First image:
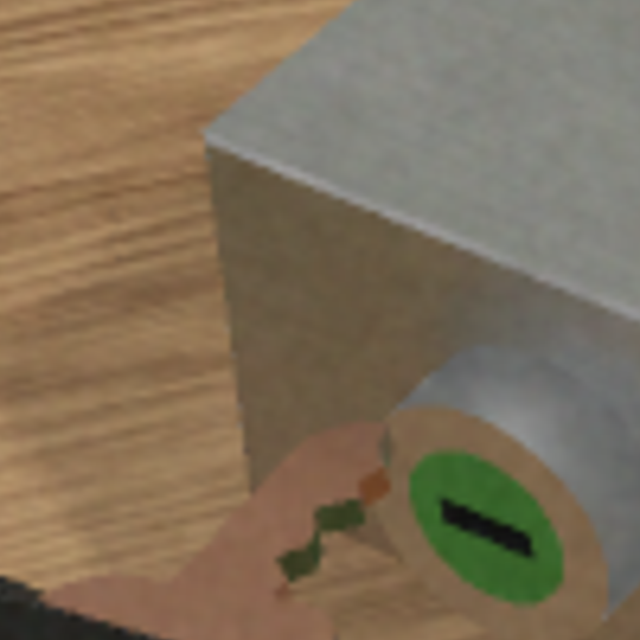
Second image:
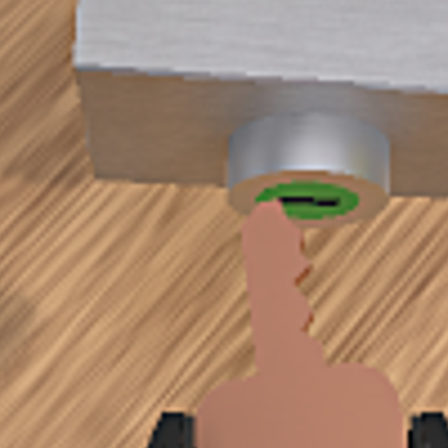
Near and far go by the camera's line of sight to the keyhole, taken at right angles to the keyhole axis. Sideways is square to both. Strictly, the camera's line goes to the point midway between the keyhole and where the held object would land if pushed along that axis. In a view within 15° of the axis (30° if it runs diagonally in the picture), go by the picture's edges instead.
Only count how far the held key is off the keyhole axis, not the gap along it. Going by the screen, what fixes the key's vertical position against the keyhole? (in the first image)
Bring it lower
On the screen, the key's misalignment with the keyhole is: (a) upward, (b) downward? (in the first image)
(a) upward
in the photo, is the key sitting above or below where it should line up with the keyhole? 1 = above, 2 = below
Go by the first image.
1
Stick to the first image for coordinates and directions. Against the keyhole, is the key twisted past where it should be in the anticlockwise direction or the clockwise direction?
anticlockwise
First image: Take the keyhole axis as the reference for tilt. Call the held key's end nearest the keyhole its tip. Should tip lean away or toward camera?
toward
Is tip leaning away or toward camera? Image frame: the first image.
away
